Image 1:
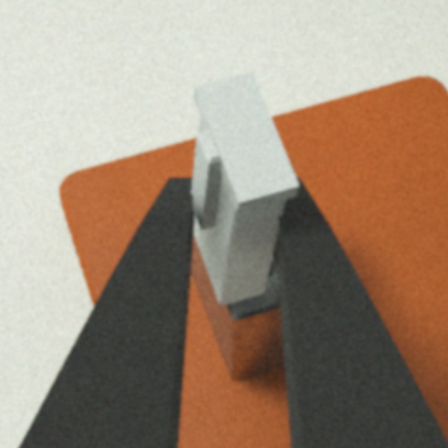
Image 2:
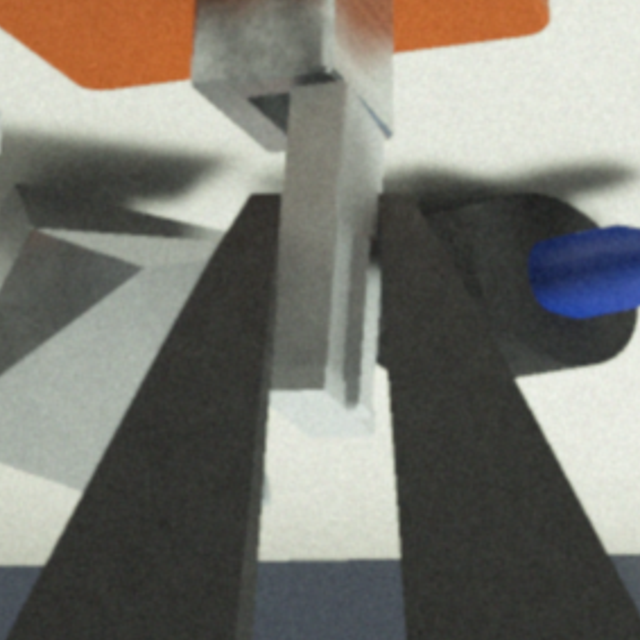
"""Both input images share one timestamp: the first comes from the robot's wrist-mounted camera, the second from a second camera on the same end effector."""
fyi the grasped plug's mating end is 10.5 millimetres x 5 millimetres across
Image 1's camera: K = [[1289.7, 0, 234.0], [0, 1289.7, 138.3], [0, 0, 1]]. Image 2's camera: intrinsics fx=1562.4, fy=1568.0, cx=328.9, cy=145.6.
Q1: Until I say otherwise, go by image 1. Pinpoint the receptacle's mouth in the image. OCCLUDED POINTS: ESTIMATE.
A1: (260, 232)
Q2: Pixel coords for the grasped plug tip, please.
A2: (226, 256)
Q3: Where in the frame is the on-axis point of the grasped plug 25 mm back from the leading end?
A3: (244, 141)
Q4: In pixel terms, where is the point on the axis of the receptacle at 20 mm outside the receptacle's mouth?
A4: (265, 121)
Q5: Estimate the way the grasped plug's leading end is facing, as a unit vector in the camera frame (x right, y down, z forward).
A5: [-0.07, 0.48, 0.87]
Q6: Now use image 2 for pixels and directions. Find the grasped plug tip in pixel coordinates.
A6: (339, 110)
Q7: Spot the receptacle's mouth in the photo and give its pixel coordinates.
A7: (296, 115)
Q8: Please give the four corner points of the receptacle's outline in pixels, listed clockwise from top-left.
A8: (244, 97), (303, 90), (345, 132), (289, 138)
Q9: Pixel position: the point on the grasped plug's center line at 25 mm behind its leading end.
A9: (317, 400)
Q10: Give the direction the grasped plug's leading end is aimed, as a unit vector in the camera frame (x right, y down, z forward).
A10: [0.07, -0.90, 0.44]
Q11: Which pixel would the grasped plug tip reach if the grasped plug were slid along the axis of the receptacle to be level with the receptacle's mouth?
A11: (339, 101)
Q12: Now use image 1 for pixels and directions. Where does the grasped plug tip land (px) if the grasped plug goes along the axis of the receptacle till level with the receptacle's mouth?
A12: (226, 260)
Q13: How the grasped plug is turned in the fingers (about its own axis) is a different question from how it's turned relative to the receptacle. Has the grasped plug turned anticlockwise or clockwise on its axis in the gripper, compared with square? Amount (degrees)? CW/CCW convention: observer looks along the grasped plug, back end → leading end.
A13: Anticlockwise, 19.1 degrees
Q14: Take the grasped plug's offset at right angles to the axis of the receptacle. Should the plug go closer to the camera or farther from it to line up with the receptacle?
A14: Farther
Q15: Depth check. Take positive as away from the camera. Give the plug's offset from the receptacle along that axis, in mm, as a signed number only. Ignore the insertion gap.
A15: -4
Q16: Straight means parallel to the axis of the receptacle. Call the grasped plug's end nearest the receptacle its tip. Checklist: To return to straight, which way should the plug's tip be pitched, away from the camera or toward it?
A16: The tip should be pitched 6.7° toward the camera.
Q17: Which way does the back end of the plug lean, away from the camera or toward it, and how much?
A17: Toward the camera, 6.7 degrees.
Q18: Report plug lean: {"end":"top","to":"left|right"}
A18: {"end":"top","to":"right"}
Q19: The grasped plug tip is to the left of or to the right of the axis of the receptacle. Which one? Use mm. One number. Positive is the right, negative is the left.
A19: -4
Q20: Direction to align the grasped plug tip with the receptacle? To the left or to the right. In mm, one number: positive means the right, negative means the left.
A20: +4
